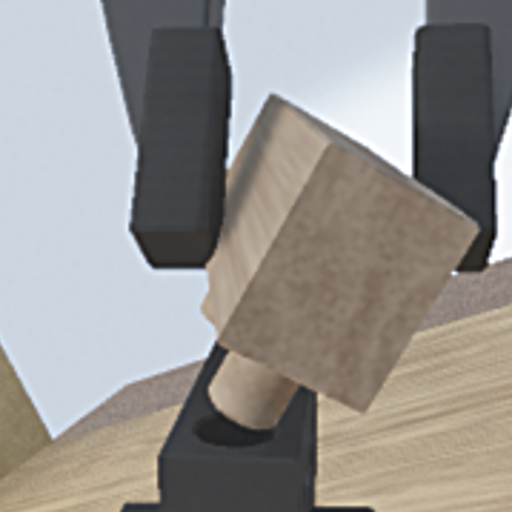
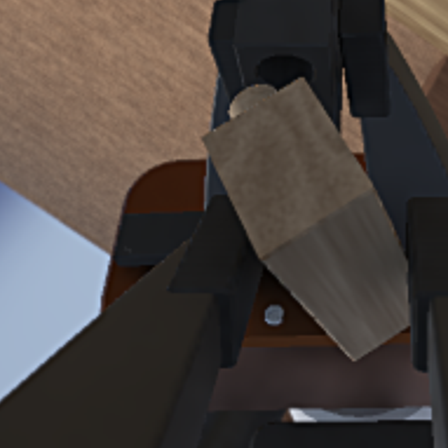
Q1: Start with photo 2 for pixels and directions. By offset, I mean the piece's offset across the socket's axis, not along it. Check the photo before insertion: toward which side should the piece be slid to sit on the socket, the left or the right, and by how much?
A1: The right, 2 mm
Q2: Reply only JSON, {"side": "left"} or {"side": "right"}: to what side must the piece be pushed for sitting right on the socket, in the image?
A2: {"side": "right"}
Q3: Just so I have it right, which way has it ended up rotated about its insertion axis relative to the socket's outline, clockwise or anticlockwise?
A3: Anticlockwise
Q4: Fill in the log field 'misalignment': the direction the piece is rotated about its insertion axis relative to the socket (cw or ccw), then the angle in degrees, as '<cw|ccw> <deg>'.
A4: ccw 12.2
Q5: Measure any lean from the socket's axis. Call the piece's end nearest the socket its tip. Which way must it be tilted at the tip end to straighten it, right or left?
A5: right
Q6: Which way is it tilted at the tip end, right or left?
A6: left
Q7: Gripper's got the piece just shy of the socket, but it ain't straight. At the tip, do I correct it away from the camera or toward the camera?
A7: Toward
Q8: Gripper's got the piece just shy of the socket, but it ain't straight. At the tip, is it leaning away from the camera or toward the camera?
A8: Away
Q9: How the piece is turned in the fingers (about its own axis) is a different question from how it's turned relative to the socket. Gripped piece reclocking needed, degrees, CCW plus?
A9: -13.6°
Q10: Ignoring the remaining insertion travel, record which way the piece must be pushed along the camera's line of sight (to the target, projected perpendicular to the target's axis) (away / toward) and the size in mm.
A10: Toward, 2 mm
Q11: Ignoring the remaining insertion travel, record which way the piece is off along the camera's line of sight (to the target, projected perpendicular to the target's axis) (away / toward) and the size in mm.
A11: Away, 2 mm
